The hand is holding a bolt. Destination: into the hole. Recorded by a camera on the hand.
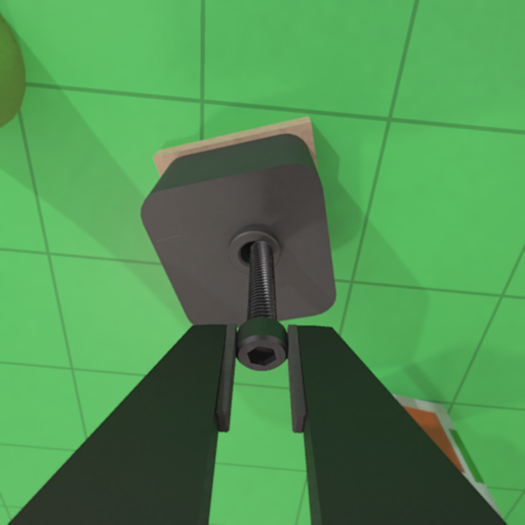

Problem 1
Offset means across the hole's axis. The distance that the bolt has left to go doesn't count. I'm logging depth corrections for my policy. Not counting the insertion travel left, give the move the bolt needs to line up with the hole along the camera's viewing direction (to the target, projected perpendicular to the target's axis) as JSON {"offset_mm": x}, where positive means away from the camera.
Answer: {"offset_mm": 1.7}
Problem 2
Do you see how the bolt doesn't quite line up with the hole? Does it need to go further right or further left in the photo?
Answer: It needs to go further left.
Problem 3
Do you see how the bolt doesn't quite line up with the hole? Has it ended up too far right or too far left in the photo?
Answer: It's ended up too far right.
